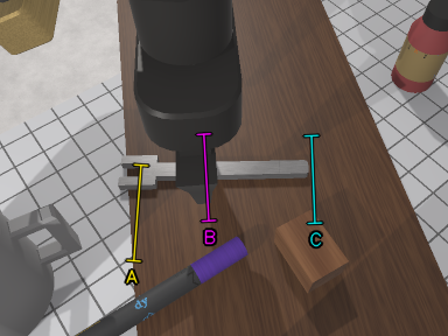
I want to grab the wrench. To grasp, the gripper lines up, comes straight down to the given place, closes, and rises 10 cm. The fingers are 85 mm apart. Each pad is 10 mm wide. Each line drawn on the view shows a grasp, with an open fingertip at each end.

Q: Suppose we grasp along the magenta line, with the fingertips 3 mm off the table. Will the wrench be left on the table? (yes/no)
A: no
